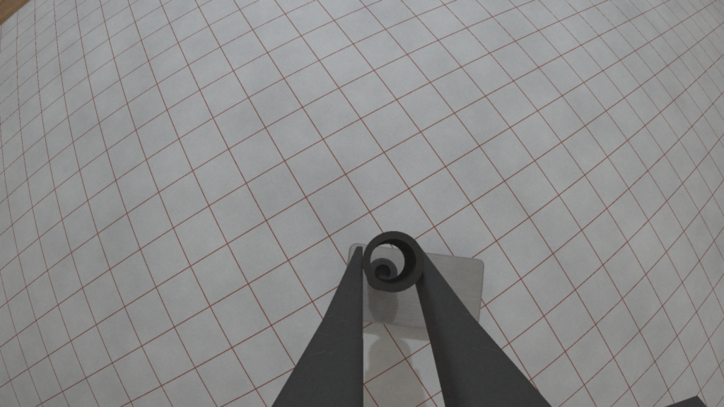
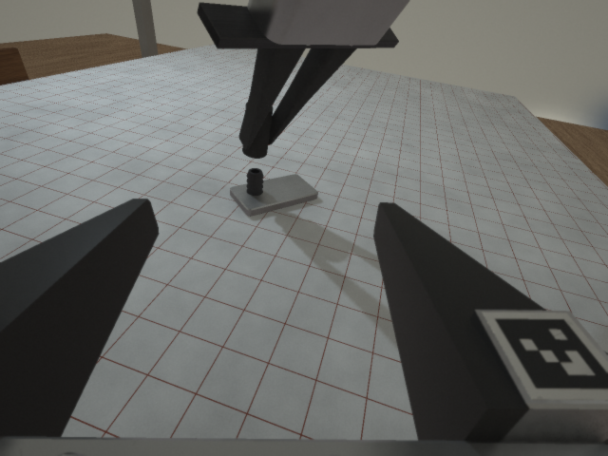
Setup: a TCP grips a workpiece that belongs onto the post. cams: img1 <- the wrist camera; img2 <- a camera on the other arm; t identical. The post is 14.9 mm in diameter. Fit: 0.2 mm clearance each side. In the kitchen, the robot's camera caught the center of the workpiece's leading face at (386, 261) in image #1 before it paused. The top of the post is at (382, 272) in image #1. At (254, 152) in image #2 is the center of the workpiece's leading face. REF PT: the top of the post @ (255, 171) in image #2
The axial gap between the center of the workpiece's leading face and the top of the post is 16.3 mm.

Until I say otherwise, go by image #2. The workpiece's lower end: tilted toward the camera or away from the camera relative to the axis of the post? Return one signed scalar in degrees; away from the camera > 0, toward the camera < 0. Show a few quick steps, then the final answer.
If it were straight, the workpiece would be seen about 66° from end-on
It's seen about 59° from end-on
Its top leans 66 - 59 = 7° toward the camera, so its lower end points away from the camera
Final answer: +7
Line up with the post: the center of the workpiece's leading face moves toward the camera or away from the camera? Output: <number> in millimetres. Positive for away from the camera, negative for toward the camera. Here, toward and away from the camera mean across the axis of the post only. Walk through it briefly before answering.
Lower end at (254, 152), post at (255, 171)
Gap along the axis ≈ 16.3 mm
Pushed straight on, it lands at (254, 169)
Its miss has a component of 1.6 px away from the camera
Scale that way ≈ 0.54 px/mm
Offset = 1.6 / 0.54 = 3.0 mm
Final answer: -3.0
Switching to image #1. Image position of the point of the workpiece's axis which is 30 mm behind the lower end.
(391, 261)
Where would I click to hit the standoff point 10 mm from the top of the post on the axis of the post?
(383, 269)
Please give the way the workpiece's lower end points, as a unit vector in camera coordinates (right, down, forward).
[0.01, 0.15, 0.99]
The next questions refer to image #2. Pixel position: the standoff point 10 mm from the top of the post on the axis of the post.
(255, 160)
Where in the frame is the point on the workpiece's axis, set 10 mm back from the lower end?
(255, 141)
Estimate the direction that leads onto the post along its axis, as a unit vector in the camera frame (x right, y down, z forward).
[-0.12, 0.79, 0.60]
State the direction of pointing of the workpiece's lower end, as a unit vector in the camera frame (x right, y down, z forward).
[-0.20, 0.72, 0.67]
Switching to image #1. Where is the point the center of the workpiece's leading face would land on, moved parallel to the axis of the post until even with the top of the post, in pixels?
(384, 266)
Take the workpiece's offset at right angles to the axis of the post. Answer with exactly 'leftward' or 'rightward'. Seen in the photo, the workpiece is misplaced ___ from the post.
rightward
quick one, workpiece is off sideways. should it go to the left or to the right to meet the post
to the left
